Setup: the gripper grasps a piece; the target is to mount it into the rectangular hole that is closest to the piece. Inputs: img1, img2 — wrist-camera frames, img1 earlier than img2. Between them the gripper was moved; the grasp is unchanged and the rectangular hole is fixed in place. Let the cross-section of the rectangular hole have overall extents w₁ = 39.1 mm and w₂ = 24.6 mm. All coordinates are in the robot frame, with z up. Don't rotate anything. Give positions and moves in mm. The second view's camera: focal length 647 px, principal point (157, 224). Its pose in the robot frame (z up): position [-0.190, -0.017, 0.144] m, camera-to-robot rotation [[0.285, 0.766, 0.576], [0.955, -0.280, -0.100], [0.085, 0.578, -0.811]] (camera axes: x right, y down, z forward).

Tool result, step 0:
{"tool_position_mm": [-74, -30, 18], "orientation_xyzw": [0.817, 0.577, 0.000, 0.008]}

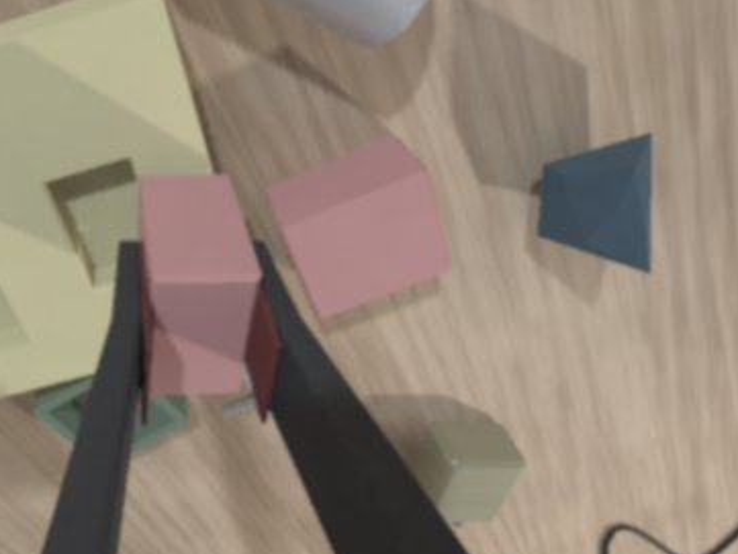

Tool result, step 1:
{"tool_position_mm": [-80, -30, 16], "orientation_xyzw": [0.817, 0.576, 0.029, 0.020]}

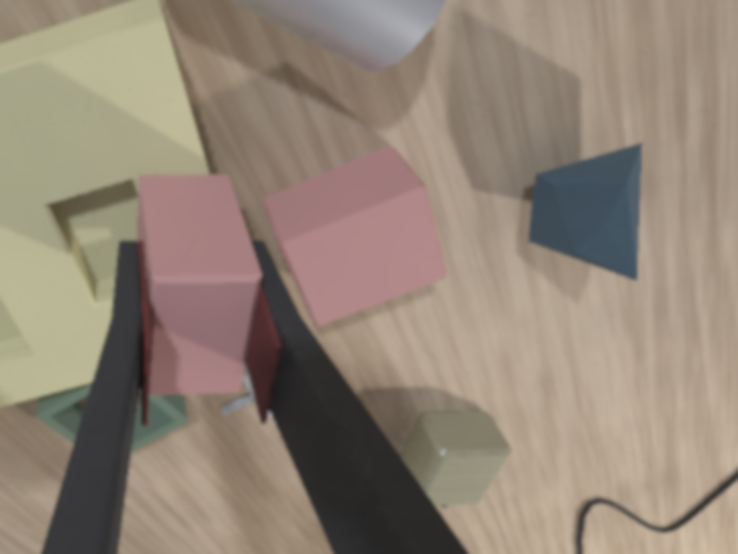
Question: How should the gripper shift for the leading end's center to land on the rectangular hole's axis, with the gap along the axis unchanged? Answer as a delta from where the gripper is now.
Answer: [-1, -20, 0]
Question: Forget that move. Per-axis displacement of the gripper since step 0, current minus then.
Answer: [-6, 0, -2]
